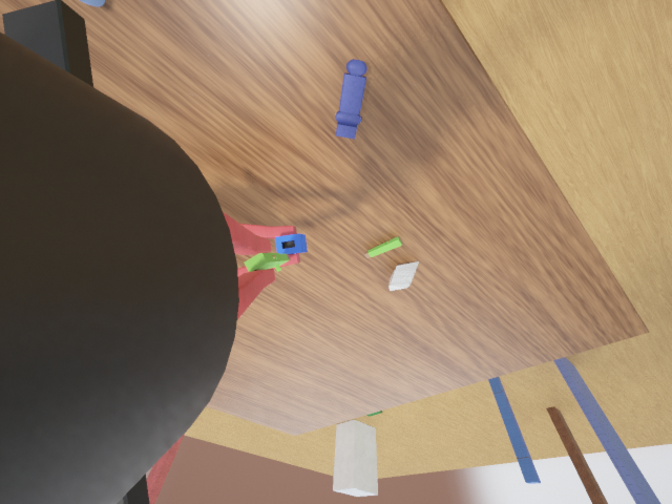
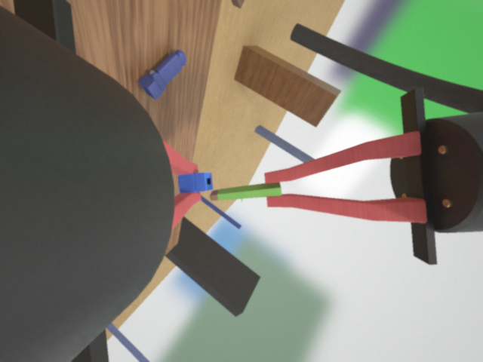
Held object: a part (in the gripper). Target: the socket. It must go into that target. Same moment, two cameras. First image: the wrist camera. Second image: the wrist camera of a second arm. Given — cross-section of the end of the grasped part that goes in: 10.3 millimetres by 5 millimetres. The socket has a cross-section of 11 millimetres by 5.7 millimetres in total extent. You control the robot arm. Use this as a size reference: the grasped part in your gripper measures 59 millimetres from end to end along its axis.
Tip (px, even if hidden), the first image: (284, 260)
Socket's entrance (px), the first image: (288, 244)
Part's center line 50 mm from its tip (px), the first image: (261, 261)
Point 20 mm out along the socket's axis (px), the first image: (280, 244)
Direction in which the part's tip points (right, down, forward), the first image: [0.11, 0.01, 0.99]
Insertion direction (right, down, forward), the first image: [0.10, -0.01, 0.99]
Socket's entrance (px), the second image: (208, 181)
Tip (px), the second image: (211, 195)
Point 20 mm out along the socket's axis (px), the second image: (231, 179)
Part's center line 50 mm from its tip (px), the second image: (270, 189)
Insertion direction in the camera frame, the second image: [-0.98, 0.09, 0.15]
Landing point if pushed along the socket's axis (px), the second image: (208, 195)
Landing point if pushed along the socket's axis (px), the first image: (285, 259)
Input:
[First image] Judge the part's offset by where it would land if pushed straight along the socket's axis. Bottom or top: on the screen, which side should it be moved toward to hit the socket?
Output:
top
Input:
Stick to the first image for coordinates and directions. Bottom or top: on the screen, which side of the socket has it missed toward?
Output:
bottom
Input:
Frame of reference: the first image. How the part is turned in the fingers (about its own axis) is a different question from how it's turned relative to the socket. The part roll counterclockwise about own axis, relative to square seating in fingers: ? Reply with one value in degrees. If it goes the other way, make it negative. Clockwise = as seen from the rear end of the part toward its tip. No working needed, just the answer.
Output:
22
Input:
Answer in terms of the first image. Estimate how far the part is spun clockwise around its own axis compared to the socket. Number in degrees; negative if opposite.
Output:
-22
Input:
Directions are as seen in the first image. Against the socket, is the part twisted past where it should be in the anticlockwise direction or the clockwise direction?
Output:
anticlockwise
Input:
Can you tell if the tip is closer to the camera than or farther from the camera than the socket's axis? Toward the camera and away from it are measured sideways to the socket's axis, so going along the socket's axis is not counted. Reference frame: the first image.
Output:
Farther
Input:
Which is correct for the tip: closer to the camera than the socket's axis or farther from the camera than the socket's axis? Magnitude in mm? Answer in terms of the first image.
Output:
Farther, 3.2 mm
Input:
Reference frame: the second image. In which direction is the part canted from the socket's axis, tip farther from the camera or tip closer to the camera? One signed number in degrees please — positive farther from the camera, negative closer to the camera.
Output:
0
